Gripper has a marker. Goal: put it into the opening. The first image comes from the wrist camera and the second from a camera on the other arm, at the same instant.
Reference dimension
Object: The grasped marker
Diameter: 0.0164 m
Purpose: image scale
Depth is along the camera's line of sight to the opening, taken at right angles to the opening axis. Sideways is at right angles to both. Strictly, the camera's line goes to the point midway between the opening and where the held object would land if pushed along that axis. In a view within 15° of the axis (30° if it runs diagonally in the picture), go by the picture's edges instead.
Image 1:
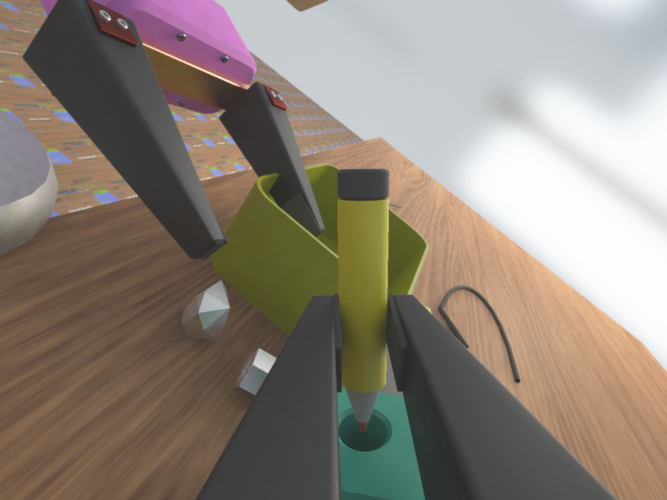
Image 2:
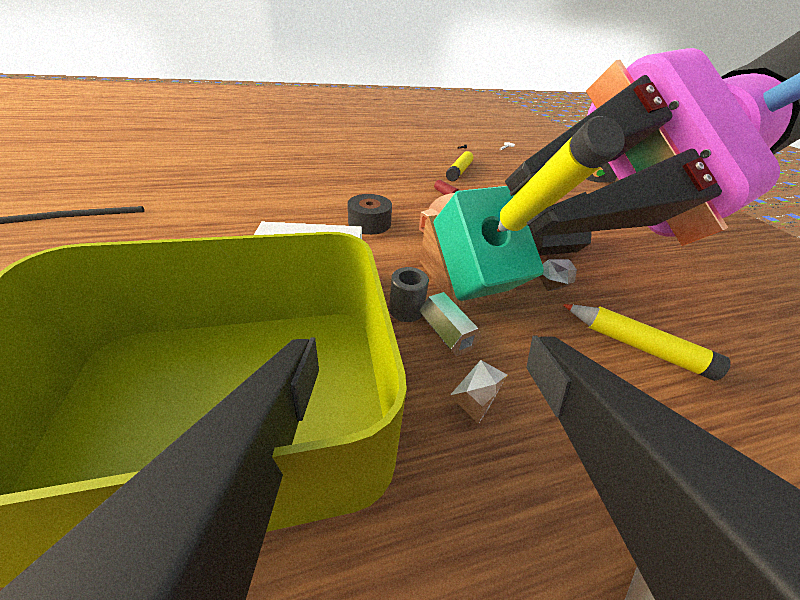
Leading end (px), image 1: (362, 431)
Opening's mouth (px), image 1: (363, 427)
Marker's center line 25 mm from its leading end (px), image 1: (362, 368)
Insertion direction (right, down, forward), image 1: [0.00, 0.93, 0.37]
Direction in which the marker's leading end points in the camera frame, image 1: [0.01, 0.98, 0.21]
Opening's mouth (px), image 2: (496, 231)
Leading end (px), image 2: (498, 230)
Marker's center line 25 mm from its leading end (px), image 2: (516, 214)
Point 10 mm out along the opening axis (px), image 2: (504, 224)
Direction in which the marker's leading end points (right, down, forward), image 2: [-0.12, 0.17, 0.98]
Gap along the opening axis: 0 mm
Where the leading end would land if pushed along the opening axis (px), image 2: (498, 230)
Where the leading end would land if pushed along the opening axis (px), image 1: (362, 431)
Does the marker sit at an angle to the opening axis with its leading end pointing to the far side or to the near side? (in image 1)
Near side
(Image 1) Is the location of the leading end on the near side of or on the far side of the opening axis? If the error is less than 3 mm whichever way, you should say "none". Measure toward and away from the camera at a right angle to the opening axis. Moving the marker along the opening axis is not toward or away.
none
